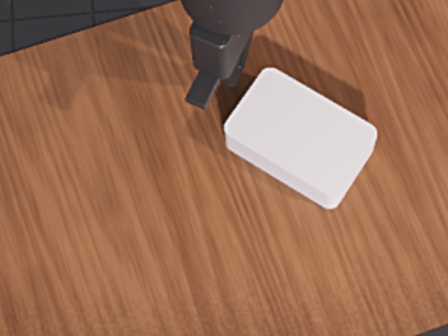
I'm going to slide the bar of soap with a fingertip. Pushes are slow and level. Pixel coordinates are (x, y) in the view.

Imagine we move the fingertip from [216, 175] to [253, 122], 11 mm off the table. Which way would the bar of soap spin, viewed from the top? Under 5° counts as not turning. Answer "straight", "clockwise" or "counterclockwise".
clockwise

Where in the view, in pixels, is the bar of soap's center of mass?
[299, 137]
